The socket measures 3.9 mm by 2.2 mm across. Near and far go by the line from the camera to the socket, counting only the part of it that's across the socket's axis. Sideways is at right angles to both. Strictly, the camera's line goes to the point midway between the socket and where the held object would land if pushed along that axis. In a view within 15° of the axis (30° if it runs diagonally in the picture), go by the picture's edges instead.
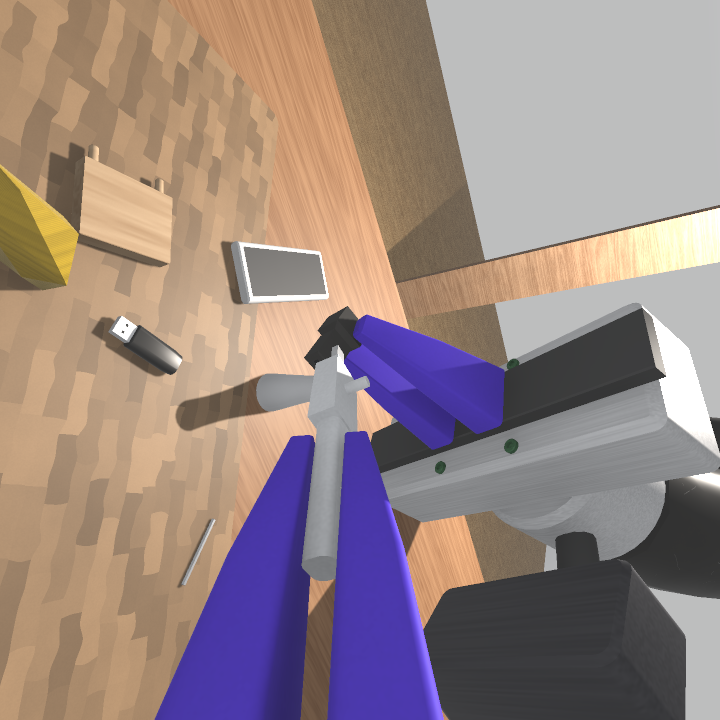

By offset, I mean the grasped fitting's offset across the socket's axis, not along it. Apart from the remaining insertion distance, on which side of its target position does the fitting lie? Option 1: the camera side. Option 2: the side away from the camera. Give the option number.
1

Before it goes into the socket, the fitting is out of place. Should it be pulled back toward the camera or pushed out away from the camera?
Pushed out

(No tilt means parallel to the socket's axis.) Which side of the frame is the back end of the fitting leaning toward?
Right

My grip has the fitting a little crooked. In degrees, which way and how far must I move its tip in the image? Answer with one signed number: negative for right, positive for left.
-16°

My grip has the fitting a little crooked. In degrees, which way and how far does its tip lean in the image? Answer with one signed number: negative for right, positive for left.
16°

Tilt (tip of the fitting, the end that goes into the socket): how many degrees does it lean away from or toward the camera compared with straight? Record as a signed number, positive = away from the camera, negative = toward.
19°

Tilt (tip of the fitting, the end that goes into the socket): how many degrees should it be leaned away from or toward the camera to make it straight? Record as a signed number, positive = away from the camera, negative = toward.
-19°

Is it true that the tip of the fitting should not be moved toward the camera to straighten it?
No

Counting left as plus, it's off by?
-2.0 mm

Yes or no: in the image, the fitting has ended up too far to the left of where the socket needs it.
No
